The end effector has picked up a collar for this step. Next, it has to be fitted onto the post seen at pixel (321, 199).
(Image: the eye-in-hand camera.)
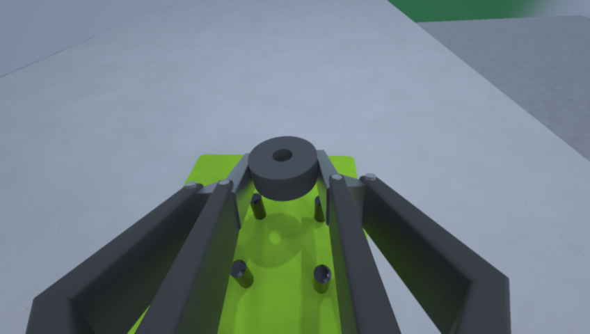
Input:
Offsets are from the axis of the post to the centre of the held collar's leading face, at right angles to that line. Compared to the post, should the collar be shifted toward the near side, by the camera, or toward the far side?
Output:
Toward the far side, 5.1 mm.
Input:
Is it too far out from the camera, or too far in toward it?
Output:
Too far in toward the camera, 5.1 mm.
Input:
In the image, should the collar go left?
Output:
No
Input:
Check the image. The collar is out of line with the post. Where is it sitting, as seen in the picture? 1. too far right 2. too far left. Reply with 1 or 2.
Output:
2
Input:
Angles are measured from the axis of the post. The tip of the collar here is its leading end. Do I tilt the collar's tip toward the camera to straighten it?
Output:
No.
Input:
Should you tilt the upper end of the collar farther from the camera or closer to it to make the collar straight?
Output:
closer
